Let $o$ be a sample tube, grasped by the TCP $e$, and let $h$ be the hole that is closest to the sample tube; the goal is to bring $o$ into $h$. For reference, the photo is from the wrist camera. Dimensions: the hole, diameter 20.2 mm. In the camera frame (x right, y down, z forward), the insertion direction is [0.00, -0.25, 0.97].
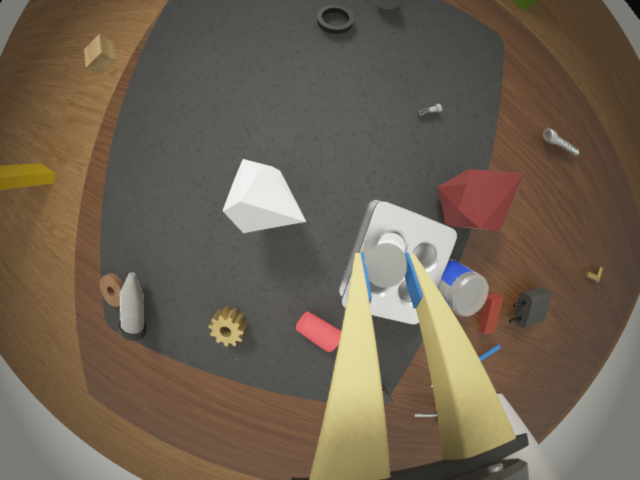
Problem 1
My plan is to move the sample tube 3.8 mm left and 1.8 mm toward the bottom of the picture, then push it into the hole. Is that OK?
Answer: Not yet. That move goes the wrong way. Tilt the sample tube's back end 21° right, pivoting on its leading end. Shift the sample tube 3.8 mm right and 1.8 mm toward the bottom of the picture. Then push it straight in.

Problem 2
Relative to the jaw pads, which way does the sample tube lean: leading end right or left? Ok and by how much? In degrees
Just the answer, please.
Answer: Right, 21°
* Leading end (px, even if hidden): (391,246)
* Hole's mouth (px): (392,245)
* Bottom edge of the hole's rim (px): (391,260)
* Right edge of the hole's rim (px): (406,245)
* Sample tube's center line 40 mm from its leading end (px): (385,264)
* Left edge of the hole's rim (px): (378,245)
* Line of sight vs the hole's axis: 22°
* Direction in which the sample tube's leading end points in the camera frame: [0.37, -0.24, 0.90]
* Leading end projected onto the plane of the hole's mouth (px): (387,243)
